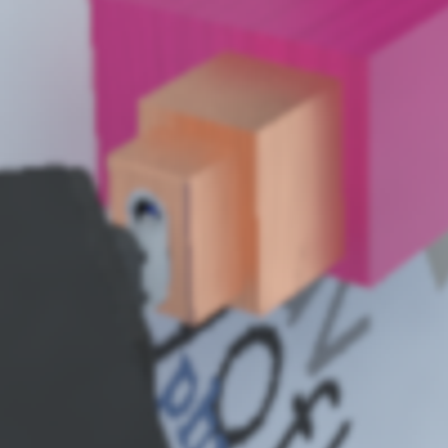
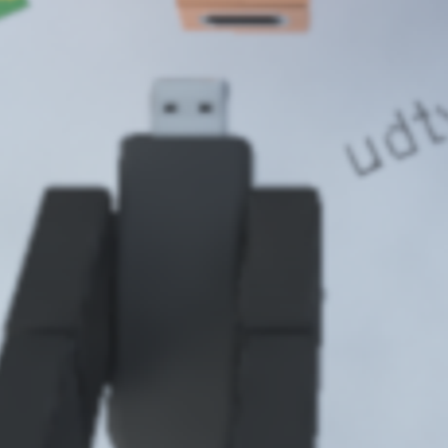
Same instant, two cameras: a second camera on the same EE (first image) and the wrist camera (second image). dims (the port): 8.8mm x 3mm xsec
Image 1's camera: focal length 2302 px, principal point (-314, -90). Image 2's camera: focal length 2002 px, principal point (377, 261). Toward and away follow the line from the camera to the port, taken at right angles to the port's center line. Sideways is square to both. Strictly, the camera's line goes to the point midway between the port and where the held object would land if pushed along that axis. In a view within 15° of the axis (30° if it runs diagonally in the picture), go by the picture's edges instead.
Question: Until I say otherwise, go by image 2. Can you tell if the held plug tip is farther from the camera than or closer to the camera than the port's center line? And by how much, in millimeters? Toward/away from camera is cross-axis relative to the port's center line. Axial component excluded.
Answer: Closer, 7.4 mm
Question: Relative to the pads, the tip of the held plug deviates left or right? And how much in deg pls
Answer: Right, 1°
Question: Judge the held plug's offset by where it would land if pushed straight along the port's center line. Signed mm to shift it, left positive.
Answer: -5.6 mm
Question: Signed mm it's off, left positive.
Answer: 5.6 mm
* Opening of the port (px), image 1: (148, 241)
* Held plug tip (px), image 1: (155, 258)
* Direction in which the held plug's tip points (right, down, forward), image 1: [0.72, -0.28, 0.64]
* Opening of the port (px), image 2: (243, 20)
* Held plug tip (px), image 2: (190, 81)
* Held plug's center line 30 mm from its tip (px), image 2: (179, 359)
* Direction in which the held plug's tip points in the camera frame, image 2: [0.02, -0.97, 0.23]
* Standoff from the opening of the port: 9.8 mm
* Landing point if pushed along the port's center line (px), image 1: (221, 215)
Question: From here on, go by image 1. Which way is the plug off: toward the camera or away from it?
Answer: Toward the camera, 9.2 mm.
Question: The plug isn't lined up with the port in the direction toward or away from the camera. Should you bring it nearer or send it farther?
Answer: Farther
